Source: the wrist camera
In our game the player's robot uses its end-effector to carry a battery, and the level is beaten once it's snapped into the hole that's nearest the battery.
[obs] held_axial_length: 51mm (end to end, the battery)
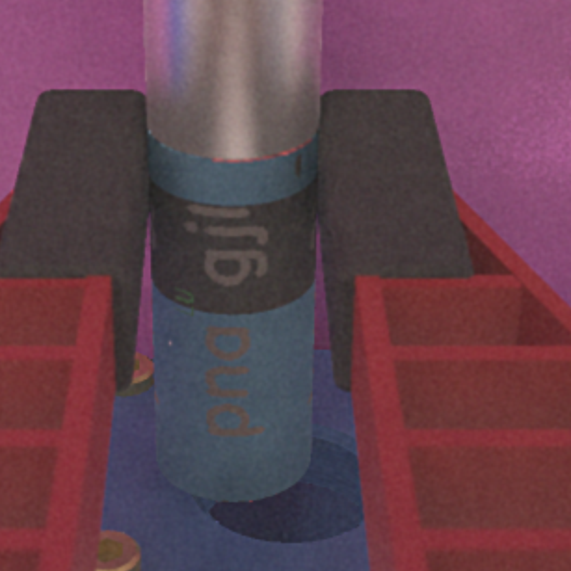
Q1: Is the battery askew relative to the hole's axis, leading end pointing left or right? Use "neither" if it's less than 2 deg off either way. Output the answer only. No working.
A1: neither
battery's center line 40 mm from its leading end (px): (233, 56)
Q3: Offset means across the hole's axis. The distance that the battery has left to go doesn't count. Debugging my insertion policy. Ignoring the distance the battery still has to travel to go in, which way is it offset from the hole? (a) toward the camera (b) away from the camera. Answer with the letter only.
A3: b
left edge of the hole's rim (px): (199, 477)
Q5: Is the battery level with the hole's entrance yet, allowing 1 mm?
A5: yes
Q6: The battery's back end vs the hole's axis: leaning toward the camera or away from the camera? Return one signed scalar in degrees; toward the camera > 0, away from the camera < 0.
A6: 0
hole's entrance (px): (288, 478)
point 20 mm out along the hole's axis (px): (291, 289)
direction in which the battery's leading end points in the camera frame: [0.00, 0.89, 0.47]
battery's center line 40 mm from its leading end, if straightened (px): (233, 56)
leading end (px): (233, 456)
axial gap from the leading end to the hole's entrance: 0.2 mm
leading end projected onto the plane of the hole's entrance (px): (233, 458)
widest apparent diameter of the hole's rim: 178 px
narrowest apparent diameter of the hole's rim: 109 px
